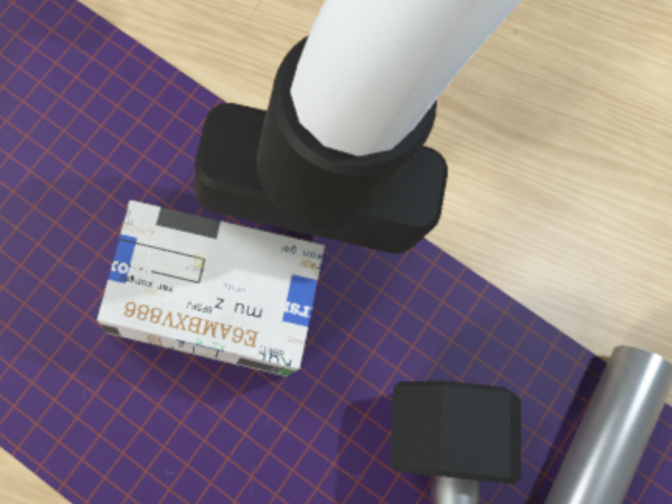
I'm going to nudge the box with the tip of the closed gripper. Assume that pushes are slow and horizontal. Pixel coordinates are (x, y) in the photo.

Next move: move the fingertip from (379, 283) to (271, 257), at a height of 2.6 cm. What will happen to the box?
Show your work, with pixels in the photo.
In the photo, it goes mostly left.
The center of mass is at (211, 291).
The push's line passes above the center of mass.
Pushing left, above the center of mass, turns it counterclockwise.
Answer: It slides, and turns counterclockwise by about 15° (seen from above).
